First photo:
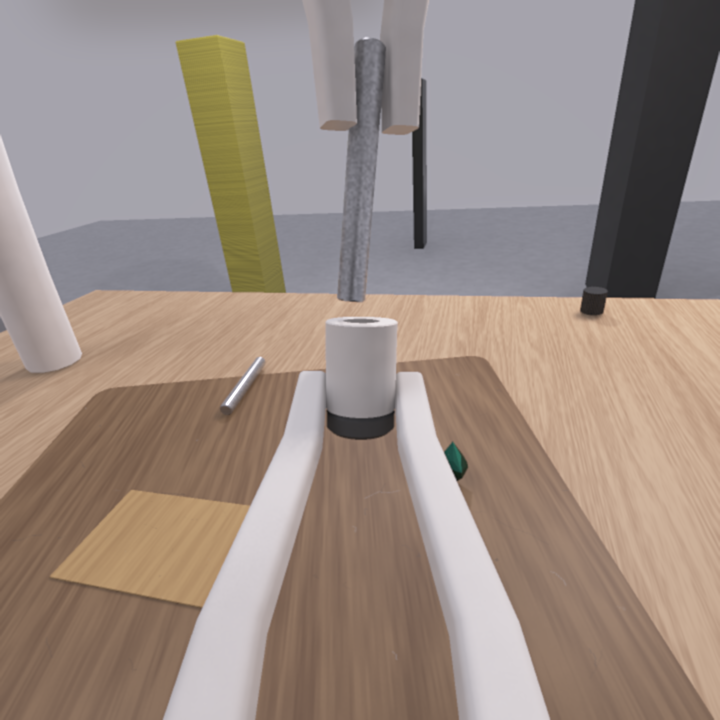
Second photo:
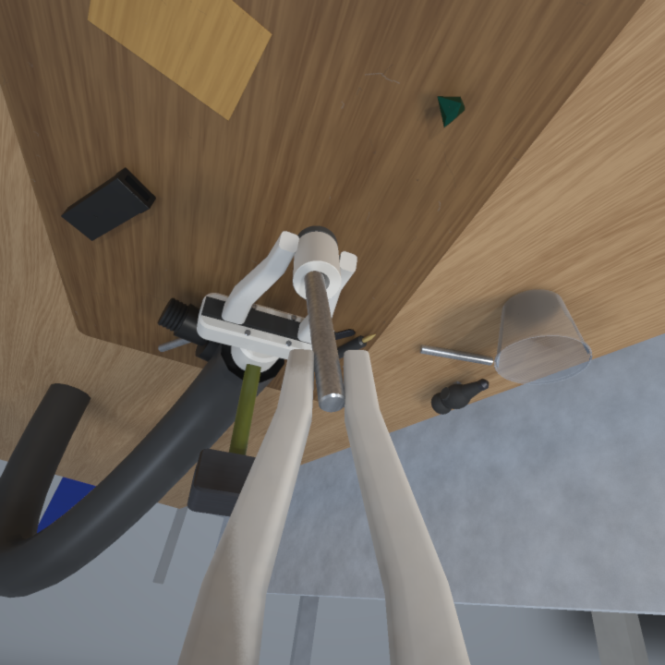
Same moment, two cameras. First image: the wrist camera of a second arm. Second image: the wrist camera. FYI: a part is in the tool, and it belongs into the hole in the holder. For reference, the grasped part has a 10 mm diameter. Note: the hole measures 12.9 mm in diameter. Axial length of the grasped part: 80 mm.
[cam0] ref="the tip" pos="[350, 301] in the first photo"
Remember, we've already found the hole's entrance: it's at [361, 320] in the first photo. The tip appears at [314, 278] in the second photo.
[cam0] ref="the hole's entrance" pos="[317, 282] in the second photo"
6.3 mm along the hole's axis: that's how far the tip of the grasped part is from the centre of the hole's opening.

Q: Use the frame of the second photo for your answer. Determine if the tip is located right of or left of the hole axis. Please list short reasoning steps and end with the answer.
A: Tip at [314, 278], hole at [317, 282]
Gap along the axis ≈ 6.3 mm
Pushed straight in, it lands at [313, 271]
Its miss has a component of 3.1 px left
Scale that way ≈ 1.97 px/mm
Offset = 3.1 / 1.97 = 1.6 mm
Final answer: Left

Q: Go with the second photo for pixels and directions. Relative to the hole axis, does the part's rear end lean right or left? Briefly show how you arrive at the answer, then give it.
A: Tip at [314, 278]
50 mm back along its center line: [324, 347]
If it were straight, that would be at [315, 347]
The difference has a component of 9.2 px right
At about 2.48 px/mm, that's 9.2 / 2.48 = 3.7 mm
Its rear end leans asin(3.7 / 50) = 4° that way, so its tip points left
Final answer: Right

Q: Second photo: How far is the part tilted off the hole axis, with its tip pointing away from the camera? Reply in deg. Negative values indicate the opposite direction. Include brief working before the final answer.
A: Tip at [314, 278]
50 mm back along its center line: [324, 347]
If it were straight, that would be at [315, 347]
The difference has a component of 0.5 px away from the camera
At about 1.82 px/mm, that's 0.5 / 1.82 = 0.3 mm
Its rear end leans asin(0.3 / 50) = 0° that way
Final answer: 0

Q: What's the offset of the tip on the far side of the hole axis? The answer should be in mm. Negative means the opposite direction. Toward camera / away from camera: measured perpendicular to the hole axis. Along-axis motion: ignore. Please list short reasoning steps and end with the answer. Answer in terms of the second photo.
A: The second photo: tip at [314, 278], hole at [317, 282]
The first photo: tip at [350, 301], hole at [361, 320]
Let g be the gap along the axis, d the offset away from the second photo's camera, and s the offset to the right in the second photo
s ≈ -1.6 mm
In the second photo it looks -1.8 mm out along the axis: 0.56 g + 0.83 d + 0.01 s = -1.8
In the first photo it looks 6.9 mm out along the axis: 0.99 g - 0.12 d + 0.05 s = 6.9
Solving: g = 6.3 mm, d = -6.4 mm
Final answer: -6.4
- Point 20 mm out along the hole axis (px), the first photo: [362, 261]
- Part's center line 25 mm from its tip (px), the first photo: [356, 227]
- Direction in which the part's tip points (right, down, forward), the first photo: [-0.08, 0.97, 0.23]
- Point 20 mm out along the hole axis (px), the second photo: [317, 305]
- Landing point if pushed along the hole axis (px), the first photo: [350, 318]
